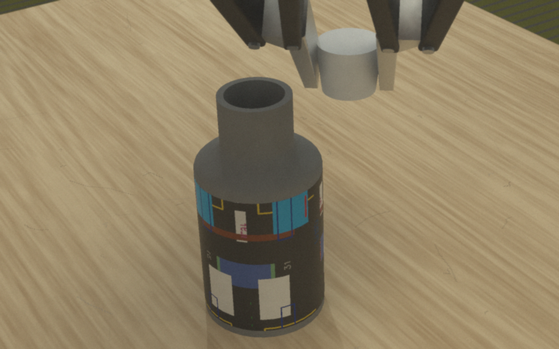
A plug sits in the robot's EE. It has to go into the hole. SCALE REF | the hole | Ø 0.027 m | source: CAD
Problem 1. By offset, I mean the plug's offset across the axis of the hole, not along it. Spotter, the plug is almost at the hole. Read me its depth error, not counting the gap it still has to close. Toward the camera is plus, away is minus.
-2.6 mm
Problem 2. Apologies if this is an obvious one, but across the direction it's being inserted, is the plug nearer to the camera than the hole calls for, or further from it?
further
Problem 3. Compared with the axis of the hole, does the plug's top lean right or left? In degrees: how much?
0 degrees
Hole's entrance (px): (254, 93)
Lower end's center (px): (348, 88)
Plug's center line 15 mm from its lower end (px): (348, 57)
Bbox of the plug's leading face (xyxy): [322, 76, 375, 100]
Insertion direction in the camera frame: [0.03, 0.85, 0.53]
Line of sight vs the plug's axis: 63 degrees
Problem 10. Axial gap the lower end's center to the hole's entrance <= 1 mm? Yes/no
Yes
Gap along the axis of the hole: 0.02 cm
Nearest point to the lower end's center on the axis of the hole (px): (254, 93)
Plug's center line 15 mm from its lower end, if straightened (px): (348, 57)
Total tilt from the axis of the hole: 0 degrees
